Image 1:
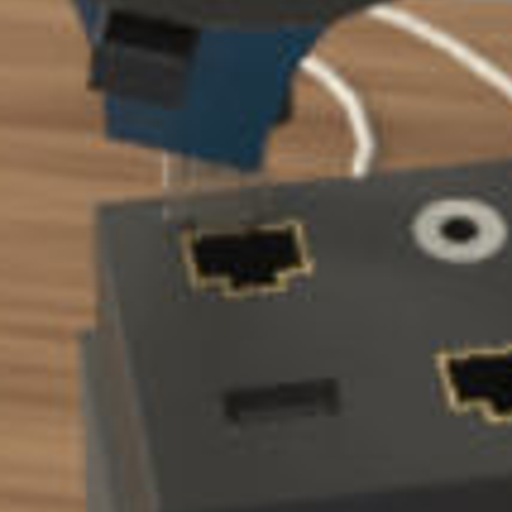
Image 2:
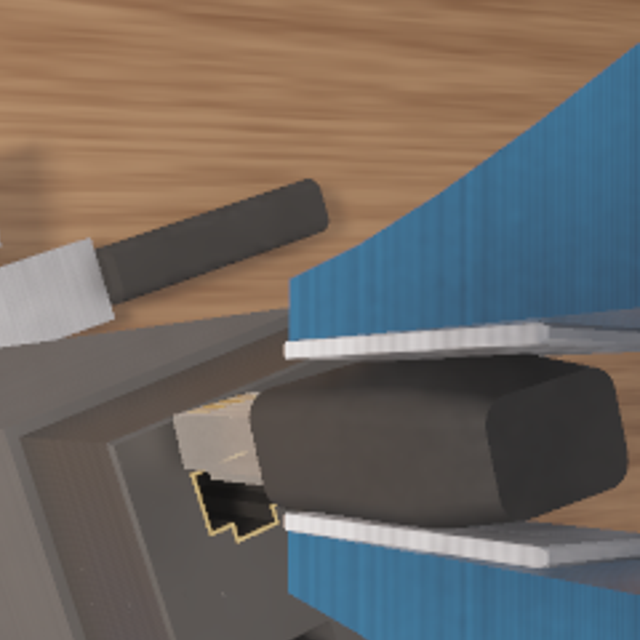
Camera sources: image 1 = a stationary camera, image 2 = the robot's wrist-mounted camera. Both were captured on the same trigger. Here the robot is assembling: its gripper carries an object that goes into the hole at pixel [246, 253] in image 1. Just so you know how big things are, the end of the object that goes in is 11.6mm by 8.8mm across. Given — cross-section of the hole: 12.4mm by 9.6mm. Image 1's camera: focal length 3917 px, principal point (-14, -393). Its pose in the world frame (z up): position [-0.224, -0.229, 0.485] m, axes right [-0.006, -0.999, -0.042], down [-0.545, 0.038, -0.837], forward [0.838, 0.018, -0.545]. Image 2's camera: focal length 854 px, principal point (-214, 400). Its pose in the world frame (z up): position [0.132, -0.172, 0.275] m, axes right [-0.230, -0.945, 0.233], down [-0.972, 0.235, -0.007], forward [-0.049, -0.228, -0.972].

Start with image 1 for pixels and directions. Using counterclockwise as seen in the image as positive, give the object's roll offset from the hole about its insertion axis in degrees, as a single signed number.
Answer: -6
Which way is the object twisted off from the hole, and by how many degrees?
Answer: Clockwise, 6°
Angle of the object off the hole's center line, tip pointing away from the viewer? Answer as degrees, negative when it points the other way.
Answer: 0
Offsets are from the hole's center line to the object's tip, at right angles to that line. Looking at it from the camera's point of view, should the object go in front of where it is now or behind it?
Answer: front
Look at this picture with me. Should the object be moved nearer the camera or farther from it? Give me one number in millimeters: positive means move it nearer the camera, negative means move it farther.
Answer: +8 mm
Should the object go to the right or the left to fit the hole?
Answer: It should go to the right.
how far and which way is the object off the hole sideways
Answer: 3 mm left
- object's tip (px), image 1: (216, 199)
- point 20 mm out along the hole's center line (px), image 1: (245, 116)
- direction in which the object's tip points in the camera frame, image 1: [0.04, 0.84, 0.55]
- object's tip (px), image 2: (216, 430)
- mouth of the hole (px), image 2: (243, 486)
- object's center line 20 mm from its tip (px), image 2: (362, 435)
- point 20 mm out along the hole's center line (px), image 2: (391, 504)
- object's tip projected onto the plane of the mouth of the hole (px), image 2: (210, 429)
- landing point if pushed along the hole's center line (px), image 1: (216, 206)
